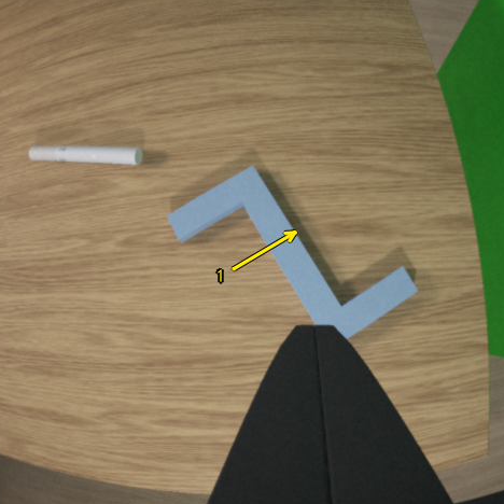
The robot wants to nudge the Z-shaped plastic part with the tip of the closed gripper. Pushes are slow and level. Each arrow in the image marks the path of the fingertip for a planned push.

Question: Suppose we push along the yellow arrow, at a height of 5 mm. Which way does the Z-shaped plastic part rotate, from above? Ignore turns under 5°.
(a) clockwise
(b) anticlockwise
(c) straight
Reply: a
